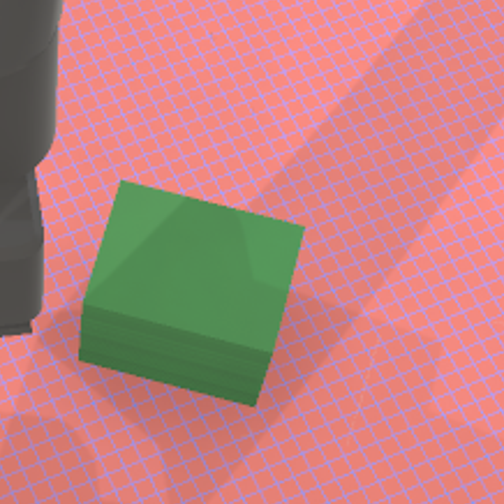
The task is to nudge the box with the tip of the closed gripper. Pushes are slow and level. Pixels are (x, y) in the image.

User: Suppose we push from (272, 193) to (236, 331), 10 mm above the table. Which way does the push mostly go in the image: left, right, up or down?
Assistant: down

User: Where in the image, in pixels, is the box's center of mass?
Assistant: (188, 295)

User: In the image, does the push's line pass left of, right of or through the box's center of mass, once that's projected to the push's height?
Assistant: Right of it

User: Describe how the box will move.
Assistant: It slides, and turns clockwise by about 55° (seen from above).
